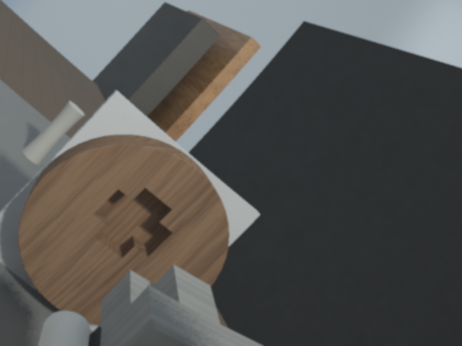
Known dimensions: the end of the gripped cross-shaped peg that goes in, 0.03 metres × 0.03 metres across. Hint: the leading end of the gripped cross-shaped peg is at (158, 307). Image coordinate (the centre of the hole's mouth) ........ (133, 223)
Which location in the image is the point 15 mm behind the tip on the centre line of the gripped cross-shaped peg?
(161, 338)
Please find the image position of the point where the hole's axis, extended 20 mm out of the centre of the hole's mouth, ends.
(135, 242)
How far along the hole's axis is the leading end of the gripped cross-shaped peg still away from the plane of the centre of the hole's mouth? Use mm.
88.5 mm
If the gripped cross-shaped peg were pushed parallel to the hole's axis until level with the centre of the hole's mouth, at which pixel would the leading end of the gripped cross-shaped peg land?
(138, 202)
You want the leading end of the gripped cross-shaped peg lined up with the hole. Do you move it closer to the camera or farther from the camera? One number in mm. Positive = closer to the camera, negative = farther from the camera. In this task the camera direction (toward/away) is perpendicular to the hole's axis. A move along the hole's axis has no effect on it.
-10.2
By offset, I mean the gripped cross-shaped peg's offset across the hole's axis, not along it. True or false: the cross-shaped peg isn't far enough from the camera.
True
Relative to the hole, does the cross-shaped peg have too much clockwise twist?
No.
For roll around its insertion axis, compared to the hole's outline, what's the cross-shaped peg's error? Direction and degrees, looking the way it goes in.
Counterclockwise 6°
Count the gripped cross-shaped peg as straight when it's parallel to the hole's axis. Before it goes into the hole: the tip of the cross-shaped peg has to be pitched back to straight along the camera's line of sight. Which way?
Away from the lens
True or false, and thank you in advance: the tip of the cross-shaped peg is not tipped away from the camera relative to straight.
True
